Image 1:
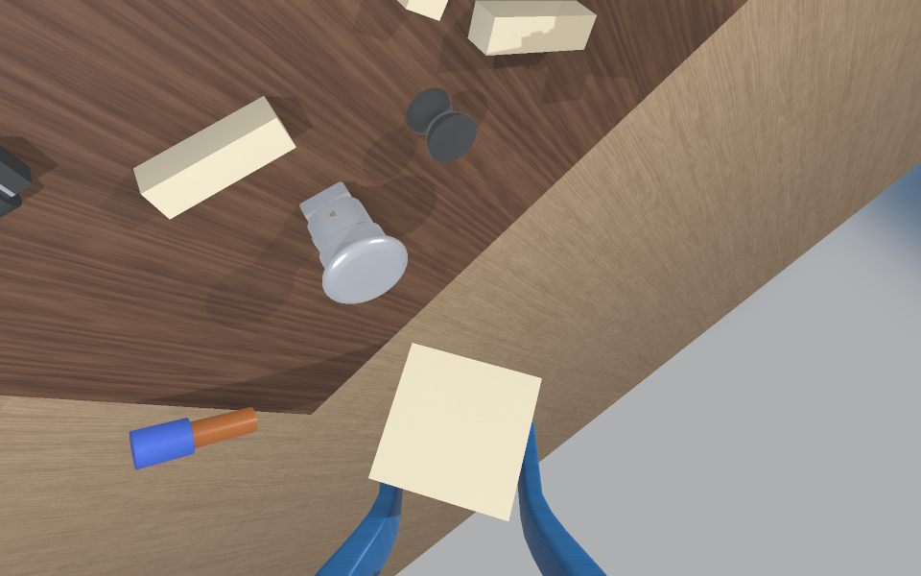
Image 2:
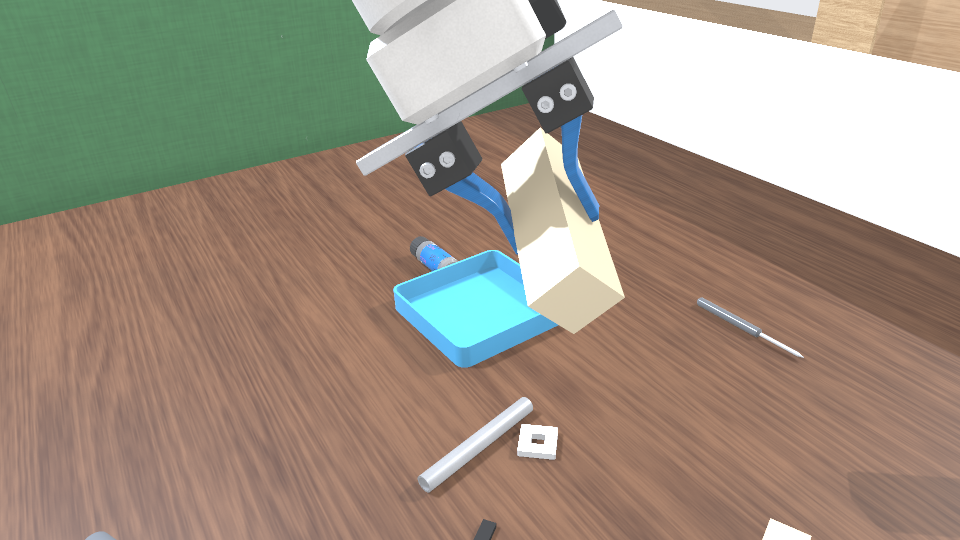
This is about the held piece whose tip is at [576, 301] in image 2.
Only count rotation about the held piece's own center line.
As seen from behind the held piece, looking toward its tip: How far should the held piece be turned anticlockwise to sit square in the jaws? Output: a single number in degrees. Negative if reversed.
16
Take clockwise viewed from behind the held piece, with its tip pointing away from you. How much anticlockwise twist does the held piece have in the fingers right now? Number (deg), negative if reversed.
-16
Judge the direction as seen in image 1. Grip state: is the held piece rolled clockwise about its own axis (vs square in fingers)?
yes
